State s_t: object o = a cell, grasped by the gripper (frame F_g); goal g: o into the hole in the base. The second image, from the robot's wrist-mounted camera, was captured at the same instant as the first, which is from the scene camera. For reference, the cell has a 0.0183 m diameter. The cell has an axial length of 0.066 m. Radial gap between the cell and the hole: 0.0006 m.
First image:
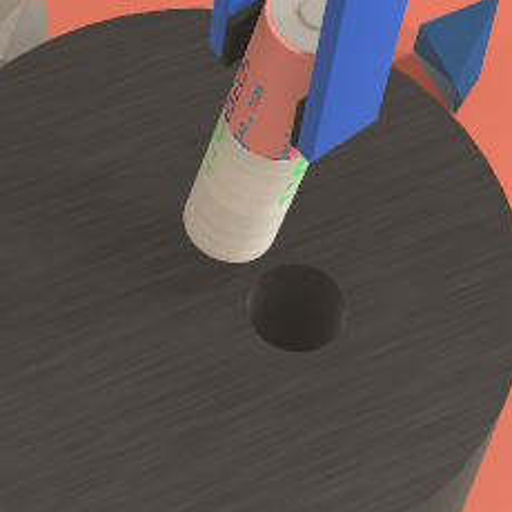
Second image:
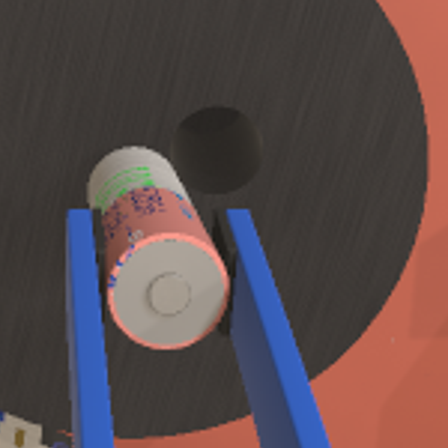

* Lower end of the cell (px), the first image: (229, 223)
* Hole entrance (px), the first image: (296, 307)
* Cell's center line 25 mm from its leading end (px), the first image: (260, 150)
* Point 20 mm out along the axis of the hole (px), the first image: (306, 255)
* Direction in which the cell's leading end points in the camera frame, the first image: [-0.26, 0.62, 0.74]
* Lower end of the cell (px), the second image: (133, 191)
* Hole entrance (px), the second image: (216, 151)
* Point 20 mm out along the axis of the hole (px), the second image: (224, 186)
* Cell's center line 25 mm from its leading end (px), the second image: (144, 223)
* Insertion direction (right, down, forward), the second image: [0.07, -0.34, 0.94]
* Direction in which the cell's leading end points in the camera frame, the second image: [0.00, -0.20, 0.98]
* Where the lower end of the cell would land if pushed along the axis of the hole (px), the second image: (132, 169)
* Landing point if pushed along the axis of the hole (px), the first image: (224, 255)
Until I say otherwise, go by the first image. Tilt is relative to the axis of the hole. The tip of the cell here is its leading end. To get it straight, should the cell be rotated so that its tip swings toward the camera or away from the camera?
Away from the camera
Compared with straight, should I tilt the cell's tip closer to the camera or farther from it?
Farther from the camera.
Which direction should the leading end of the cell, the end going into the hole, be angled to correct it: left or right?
right
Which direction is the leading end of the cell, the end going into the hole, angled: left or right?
left
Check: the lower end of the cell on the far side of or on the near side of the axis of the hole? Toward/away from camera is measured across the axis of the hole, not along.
Far side
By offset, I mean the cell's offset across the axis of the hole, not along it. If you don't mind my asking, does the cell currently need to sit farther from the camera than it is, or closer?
closer
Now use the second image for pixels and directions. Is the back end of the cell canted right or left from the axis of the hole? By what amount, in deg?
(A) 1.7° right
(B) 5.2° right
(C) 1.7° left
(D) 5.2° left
B
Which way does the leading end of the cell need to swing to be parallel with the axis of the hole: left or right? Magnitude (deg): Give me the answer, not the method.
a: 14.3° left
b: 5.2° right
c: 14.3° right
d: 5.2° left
b
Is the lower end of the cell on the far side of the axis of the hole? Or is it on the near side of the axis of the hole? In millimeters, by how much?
2 mm to the far side
